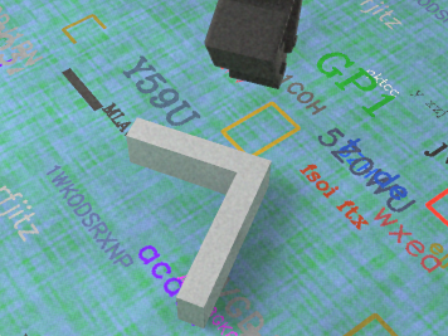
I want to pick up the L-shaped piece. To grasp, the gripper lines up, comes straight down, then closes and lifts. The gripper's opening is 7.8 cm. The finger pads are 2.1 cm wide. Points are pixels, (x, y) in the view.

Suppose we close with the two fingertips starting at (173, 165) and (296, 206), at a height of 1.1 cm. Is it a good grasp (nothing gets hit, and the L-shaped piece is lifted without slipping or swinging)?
No
